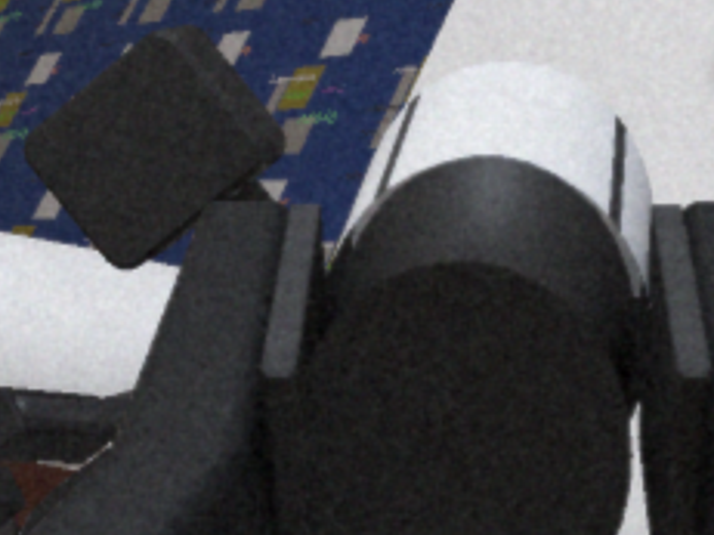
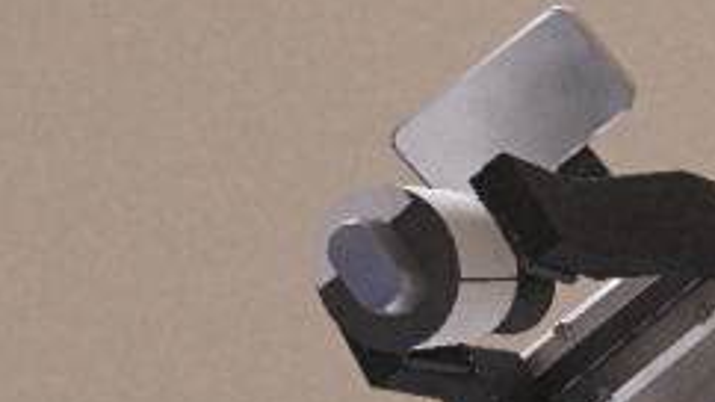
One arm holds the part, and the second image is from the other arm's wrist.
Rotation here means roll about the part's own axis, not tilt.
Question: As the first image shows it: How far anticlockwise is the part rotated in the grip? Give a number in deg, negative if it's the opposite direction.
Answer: -5
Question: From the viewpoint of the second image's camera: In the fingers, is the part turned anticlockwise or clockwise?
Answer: Anticlockwise
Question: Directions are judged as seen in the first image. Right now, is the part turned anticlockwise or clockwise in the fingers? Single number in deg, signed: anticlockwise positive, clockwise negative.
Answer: -5
